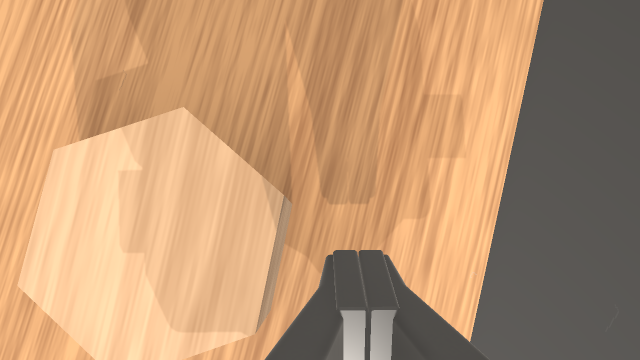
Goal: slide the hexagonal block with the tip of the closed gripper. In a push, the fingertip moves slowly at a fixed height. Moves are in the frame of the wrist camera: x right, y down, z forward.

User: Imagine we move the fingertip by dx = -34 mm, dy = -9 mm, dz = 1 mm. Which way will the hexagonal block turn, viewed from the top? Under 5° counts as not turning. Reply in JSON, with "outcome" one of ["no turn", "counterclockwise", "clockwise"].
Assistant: {"outcome": "no turn"}

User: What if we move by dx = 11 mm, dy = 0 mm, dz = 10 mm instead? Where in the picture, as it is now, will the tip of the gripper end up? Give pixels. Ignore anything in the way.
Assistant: (392, 284)
